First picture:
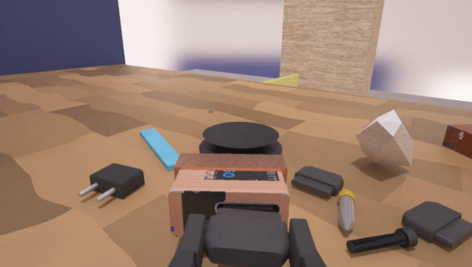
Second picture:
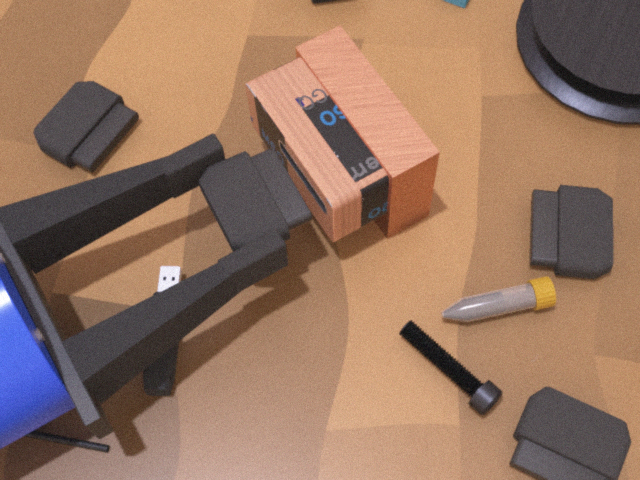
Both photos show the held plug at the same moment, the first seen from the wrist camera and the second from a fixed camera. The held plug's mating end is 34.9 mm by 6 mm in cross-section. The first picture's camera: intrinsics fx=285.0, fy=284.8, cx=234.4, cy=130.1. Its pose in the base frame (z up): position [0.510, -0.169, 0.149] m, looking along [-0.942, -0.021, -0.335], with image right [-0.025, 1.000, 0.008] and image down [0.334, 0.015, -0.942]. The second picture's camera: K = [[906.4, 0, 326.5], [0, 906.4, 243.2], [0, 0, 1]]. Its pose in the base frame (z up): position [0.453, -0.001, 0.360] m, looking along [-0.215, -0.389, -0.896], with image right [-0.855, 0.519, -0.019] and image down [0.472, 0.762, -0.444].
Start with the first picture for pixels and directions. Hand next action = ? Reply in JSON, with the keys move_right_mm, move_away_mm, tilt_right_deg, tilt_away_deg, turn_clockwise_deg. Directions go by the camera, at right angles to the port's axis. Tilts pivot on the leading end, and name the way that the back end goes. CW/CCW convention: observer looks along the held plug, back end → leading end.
{"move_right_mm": -0.2, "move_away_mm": -0.2, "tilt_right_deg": 4, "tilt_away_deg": 1, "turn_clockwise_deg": -1}
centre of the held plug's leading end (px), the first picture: [248, 214]
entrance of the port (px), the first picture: [248, 209]
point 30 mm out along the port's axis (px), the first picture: [249, 247]
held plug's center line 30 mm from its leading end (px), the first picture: [245, 254]
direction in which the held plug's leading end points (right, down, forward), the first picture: [0.09, -0.32, 0.94]
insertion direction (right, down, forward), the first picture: [0.02, -0.33, 0.94]
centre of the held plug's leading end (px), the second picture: [292, 183]
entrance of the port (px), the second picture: [302, 176]
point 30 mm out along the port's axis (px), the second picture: [235, 212]
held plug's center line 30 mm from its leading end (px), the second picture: [222, 214]
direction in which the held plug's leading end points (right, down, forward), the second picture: [0.89, -0.41, 0.20]
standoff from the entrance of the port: 4.8 mm
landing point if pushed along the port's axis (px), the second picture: [302, 177]
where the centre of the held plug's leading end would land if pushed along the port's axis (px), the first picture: [248, 209]
